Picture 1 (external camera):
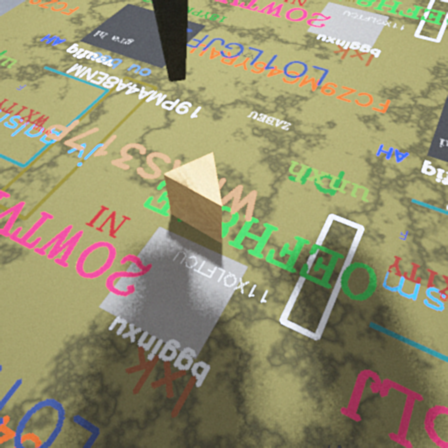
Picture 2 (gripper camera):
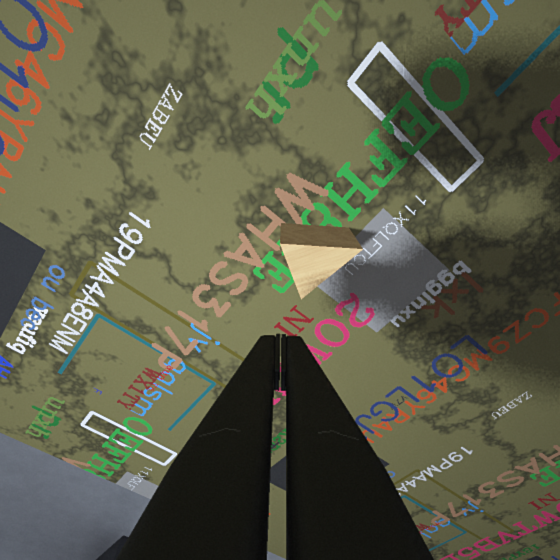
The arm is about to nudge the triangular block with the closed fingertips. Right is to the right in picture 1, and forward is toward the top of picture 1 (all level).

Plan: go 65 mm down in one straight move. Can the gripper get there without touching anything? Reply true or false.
false
